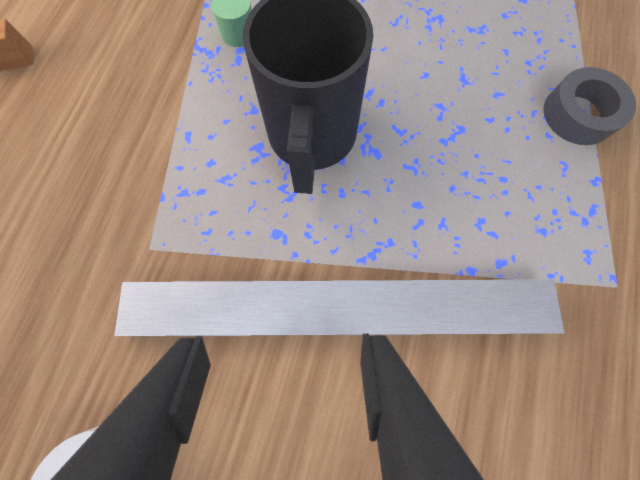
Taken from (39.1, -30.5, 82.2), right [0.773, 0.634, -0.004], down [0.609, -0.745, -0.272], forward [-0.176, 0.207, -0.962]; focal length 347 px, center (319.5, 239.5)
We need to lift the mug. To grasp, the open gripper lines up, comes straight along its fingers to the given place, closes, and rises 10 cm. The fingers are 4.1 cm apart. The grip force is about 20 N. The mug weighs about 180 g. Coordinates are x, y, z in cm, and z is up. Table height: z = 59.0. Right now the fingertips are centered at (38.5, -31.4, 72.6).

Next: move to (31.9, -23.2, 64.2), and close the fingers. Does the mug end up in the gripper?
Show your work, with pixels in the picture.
Open fingertips: (270, 155) and (341, 154)
Their height above the table: 5.2 cm
Way in: clear.
The fingers overlap it by 1.9 cm from their tips.
Width at the pads: 1.1 cm
Once gripped, the pads press on it head-on.
Weight: about 180 g
Center of mass: (309, 104)
The pads can hold that.
Answer: Yes.

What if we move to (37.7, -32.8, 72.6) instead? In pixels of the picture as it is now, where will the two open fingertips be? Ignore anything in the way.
(146, 372) and (303, 370)

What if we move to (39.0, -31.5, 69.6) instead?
(243, 359) and (362, 358)

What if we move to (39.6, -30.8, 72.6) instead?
(254, 361) and (409, 359)

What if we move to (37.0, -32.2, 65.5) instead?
(220, 337) and (308, 335)

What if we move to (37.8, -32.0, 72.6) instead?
(174, 351) and (328, 349)

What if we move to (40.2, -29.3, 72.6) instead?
(306, 329) and (458, 327)

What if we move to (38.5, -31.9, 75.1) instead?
(148, 374) and (360, 371)

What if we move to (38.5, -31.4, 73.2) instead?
(199, 351) and (363, 348)
